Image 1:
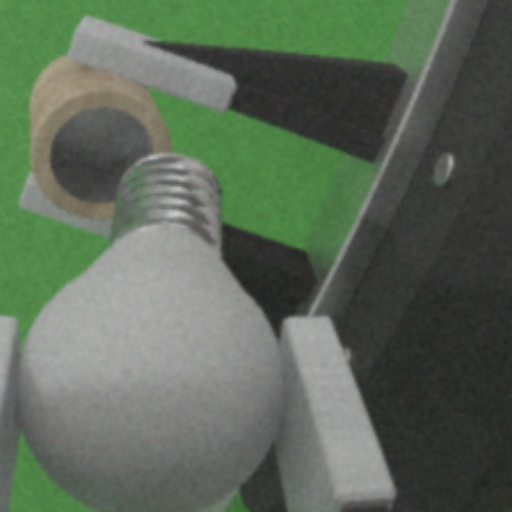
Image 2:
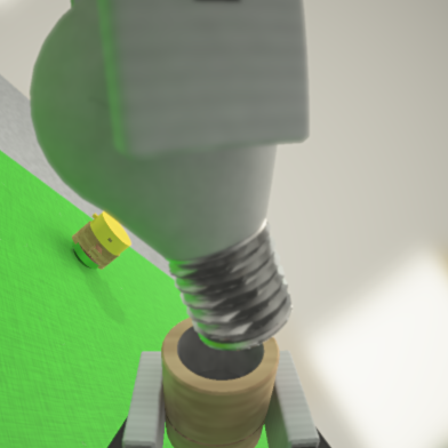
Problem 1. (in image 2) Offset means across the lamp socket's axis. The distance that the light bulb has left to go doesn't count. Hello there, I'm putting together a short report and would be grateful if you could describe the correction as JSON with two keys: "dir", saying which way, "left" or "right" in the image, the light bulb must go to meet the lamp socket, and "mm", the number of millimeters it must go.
{"dir": "left", "mm": 3}
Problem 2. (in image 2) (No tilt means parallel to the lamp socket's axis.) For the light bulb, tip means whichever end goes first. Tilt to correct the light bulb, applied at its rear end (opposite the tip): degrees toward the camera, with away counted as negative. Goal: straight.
3°
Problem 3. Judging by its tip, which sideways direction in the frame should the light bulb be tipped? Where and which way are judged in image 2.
Left
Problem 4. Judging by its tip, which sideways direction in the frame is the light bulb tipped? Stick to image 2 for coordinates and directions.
Right
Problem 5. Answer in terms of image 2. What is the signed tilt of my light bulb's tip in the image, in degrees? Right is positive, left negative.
21°
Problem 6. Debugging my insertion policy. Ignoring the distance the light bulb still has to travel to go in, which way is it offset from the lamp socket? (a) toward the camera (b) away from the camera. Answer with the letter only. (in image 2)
a
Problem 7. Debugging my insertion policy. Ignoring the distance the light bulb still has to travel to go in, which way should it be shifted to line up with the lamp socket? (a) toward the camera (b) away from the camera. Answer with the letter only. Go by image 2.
b
